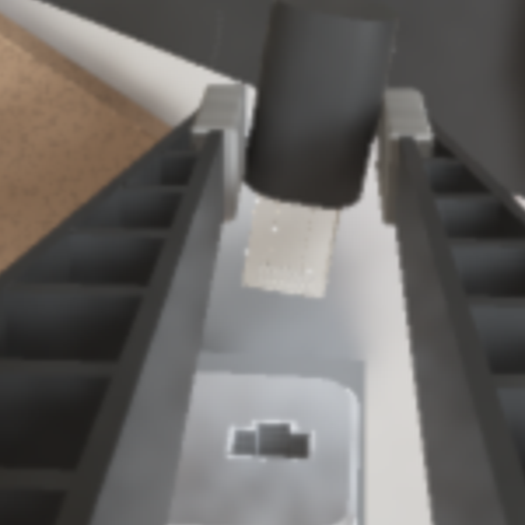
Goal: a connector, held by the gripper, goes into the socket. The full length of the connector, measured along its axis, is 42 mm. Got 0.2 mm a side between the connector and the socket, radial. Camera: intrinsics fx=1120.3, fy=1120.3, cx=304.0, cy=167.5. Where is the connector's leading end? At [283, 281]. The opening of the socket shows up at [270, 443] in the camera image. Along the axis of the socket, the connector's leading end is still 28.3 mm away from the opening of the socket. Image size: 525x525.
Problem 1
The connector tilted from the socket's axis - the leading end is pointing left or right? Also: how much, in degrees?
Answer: 8.5 degrees left
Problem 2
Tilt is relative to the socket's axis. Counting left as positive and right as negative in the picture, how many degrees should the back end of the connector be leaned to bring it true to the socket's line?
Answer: 8.5°
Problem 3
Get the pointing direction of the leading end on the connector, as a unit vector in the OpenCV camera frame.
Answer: [-0.17, 0.91, 0.38]
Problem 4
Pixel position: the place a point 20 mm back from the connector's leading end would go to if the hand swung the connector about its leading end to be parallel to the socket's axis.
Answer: [286, 150]
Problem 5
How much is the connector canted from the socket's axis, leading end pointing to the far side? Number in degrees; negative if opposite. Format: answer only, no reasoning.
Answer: 2.6
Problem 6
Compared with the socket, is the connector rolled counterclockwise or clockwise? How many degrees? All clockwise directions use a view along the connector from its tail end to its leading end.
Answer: 2.3 degrees counterclockwise
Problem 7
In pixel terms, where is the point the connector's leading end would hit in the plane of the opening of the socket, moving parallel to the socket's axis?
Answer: [279, 449]
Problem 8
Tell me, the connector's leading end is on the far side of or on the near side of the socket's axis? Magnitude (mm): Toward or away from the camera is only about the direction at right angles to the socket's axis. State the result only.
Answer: 1.4 mm to the near side
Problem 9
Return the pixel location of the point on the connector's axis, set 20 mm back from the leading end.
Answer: [307, 154]
